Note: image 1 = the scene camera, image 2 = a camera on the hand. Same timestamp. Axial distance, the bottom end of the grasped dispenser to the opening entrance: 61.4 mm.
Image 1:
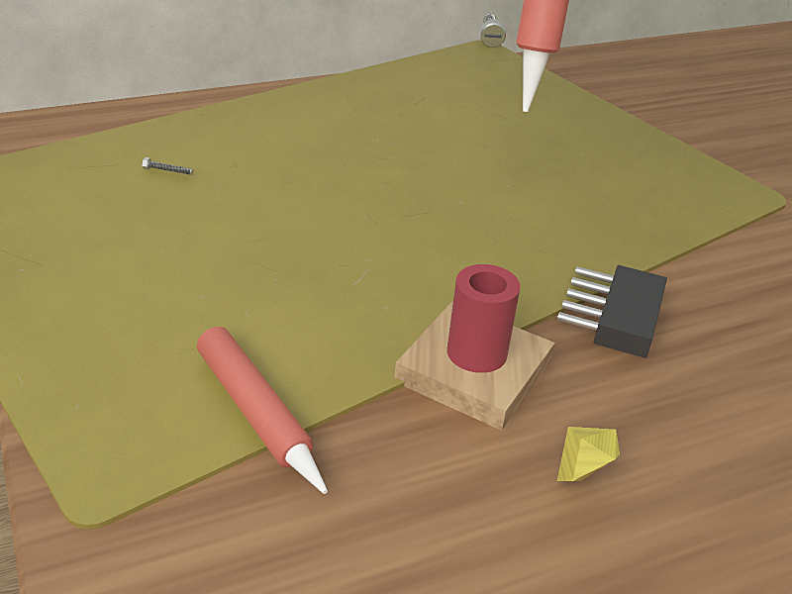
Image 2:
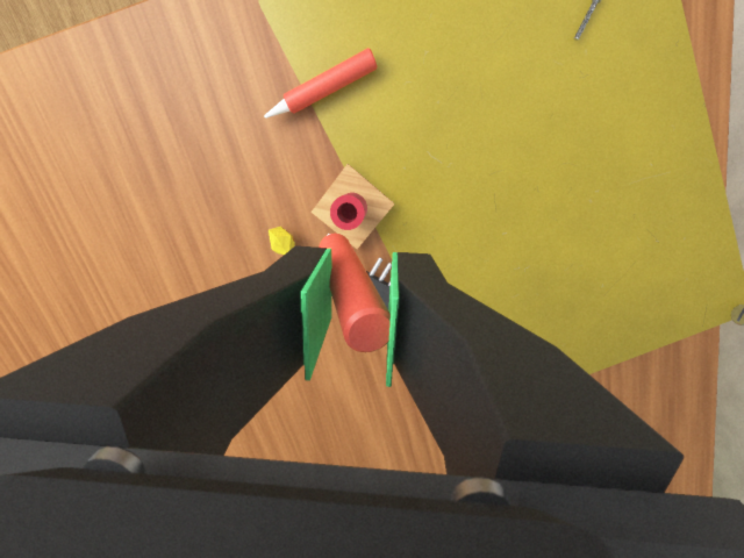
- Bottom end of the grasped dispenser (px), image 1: [525, 111]
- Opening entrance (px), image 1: [488, 282]
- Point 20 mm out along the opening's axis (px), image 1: [496, 231]
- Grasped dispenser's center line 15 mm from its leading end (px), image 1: [535, 57]
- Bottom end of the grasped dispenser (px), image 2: [329, 235]
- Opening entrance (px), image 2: [347, 212]
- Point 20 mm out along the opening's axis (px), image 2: [342, 216]
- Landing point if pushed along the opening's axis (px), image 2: [346, 217]
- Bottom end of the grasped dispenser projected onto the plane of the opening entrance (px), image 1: [496, 283]

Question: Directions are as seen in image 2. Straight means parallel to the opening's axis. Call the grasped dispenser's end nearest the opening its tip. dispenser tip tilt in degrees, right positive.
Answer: -16

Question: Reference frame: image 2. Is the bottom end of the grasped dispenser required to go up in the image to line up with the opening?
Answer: Yes

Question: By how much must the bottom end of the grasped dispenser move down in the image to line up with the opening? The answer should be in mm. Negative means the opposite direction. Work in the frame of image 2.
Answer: -2.8

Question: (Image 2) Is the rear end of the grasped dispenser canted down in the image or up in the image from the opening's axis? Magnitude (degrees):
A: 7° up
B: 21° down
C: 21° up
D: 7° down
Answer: D
